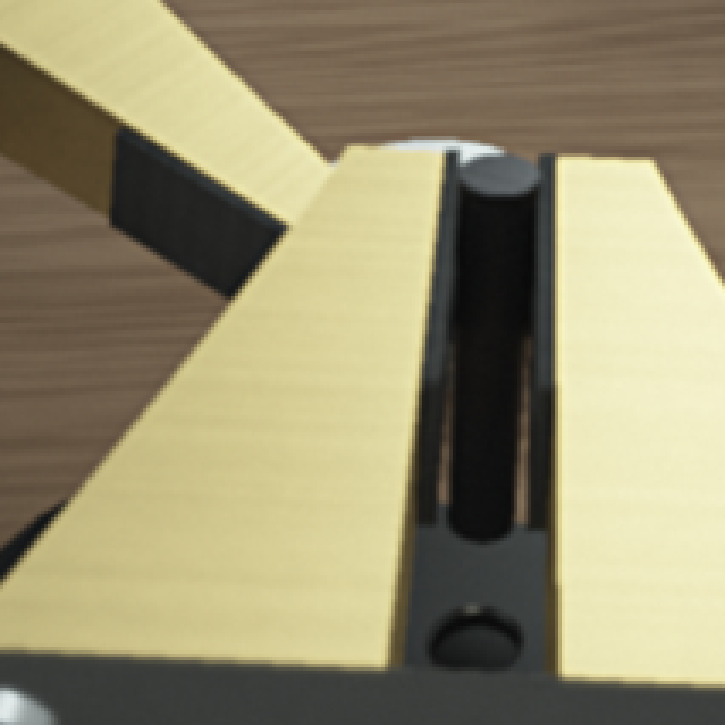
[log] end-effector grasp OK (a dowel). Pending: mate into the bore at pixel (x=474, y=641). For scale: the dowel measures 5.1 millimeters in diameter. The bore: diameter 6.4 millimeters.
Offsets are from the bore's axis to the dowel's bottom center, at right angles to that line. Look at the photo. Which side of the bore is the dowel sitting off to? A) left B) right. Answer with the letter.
B
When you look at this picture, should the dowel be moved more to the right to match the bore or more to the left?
left
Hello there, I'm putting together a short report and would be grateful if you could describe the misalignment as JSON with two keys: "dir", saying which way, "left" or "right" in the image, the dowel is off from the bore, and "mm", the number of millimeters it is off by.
{"dir": "right", "mm": 1}
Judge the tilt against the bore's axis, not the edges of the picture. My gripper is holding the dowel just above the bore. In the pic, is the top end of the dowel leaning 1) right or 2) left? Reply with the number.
1
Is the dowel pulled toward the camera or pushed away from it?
pushed
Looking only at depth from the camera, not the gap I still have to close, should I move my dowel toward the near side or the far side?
Toward the near side.
